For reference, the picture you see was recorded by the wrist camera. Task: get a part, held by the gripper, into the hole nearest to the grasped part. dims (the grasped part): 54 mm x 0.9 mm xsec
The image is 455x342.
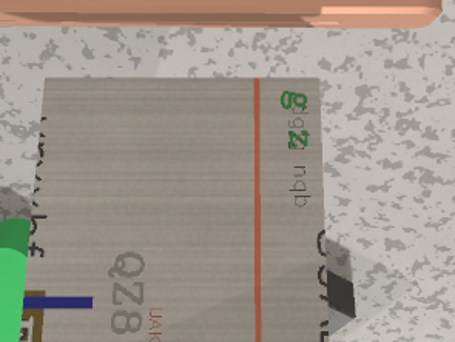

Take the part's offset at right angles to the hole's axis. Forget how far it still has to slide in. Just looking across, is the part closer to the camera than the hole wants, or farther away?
farther away
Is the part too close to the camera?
No.
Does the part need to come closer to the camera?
Yes.
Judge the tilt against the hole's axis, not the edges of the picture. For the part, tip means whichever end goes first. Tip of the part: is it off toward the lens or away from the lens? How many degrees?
Away from the lens, 3°
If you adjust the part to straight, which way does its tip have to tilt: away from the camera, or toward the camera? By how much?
Toward the camera, 3 degrees
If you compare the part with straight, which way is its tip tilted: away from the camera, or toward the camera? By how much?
Away from the camera, 3 degrees
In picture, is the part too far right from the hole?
No
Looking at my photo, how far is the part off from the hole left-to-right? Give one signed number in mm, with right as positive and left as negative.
-2.4 mm
